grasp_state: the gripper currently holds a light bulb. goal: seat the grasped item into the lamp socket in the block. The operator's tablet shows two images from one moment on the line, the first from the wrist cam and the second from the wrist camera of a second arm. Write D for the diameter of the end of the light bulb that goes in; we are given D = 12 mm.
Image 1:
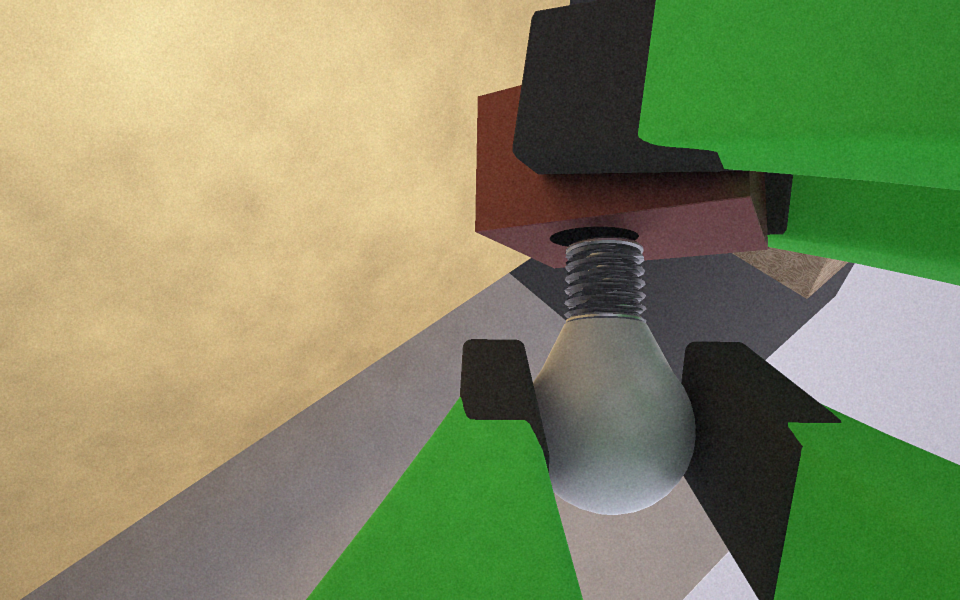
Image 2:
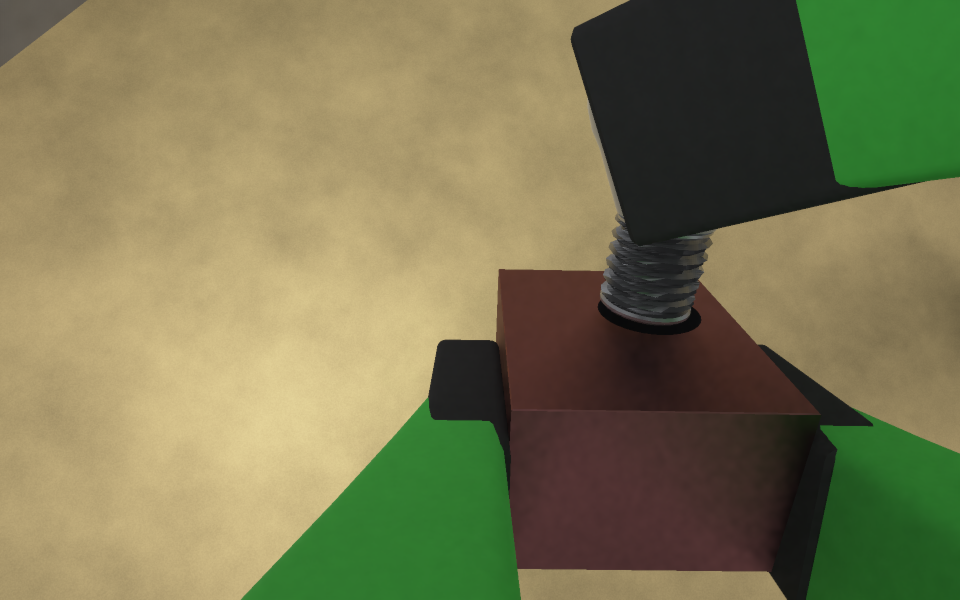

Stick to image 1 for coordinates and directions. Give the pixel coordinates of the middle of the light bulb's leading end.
(604, 248)

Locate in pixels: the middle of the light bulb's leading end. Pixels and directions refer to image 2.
(643, 305)

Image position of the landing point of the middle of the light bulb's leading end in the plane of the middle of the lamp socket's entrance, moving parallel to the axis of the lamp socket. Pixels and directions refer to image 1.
(603, 238)

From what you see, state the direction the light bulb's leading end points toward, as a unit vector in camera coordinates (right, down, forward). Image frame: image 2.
[-0.10, 0.89, 0.44]

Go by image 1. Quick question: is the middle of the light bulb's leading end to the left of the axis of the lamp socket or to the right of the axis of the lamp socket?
right

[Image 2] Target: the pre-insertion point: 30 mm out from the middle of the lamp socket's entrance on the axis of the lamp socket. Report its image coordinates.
(686, 68)

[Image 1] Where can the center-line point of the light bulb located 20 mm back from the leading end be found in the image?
(605, 380)

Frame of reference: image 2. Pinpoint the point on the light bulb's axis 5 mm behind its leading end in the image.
(652, 270)

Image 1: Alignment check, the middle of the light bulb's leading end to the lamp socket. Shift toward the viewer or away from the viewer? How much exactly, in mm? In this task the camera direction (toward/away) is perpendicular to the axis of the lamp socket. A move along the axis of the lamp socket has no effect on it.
0.7 mm toward

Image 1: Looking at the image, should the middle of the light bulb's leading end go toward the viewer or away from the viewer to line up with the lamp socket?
toward

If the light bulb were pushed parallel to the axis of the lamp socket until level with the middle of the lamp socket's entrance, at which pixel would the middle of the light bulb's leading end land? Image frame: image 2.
(642, 315)

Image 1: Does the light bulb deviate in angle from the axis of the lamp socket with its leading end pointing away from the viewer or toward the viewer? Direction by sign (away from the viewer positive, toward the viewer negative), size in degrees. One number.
5.0

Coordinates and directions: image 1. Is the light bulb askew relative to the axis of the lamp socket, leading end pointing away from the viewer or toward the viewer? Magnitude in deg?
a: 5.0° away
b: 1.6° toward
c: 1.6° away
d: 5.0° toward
a

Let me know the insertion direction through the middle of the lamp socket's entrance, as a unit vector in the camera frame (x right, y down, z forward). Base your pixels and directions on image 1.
[0.02, -0.99, 0.14]

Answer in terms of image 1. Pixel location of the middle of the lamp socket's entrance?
(593, 238)

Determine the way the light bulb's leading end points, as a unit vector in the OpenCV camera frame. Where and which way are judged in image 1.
[0.04, -0.97, 0.22]

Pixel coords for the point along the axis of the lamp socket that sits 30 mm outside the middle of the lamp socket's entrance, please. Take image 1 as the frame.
(595, 440)

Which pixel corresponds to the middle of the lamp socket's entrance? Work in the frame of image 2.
(648, 311)

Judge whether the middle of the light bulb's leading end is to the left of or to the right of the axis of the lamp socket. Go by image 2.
left

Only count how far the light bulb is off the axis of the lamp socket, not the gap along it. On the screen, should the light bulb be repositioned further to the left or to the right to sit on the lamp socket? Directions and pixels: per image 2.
It should be repositioned further to the right.
